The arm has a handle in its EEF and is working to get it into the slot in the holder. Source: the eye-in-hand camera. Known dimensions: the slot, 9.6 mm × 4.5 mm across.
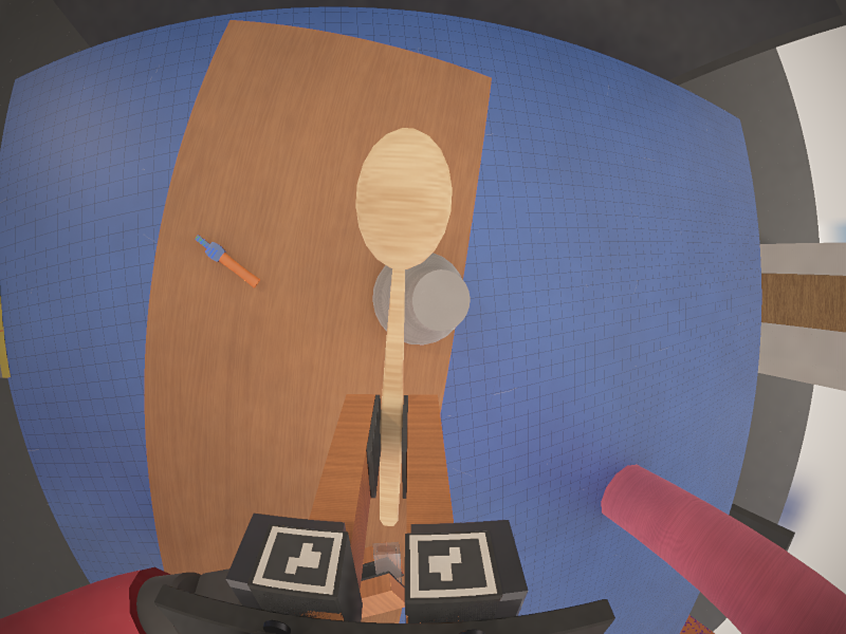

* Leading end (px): [388, 524]
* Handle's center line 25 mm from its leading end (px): [389, 487]
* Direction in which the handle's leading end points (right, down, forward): [-0.07, 0.94, 0.34]
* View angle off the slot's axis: 37°
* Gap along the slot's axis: 18.6 mm
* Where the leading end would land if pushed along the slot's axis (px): [390, 548]
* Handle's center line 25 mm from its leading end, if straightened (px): [385, 485]
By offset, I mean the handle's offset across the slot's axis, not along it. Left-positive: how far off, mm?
-2.0 mm
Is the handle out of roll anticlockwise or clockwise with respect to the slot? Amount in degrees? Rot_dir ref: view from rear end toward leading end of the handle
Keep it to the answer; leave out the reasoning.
11° clockwise
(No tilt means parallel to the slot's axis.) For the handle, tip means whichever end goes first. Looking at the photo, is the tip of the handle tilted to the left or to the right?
To the left.
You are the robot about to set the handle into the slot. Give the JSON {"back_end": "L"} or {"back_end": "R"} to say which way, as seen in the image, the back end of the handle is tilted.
{"back_end": "R"}
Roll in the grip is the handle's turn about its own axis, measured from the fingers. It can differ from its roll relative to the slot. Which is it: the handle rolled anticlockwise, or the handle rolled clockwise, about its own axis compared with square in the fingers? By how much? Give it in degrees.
5° clockwise
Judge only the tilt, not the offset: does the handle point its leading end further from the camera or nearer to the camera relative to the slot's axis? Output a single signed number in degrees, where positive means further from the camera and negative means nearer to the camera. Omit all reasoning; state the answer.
2
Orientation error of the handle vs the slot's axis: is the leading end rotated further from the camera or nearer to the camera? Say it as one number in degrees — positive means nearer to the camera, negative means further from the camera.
-2
